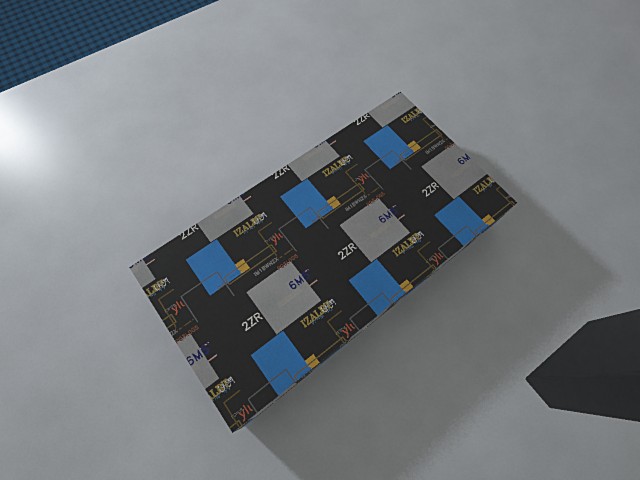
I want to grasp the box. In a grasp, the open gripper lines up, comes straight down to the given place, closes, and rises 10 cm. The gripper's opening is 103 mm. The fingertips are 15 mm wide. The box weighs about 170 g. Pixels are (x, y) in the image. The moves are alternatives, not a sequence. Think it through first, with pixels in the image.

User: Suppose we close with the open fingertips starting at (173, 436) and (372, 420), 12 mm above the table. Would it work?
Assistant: Way in: clear.
The fingers overlap it by 22 mm from their tips.
They only catch its edge, so the first finger pushes it aside.
Answer: No

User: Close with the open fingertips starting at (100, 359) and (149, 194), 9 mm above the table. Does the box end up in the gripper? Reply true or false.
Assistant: Way in: clear.
Between the pads: nothing. They close 6 mm to the side of it.
Answer: false
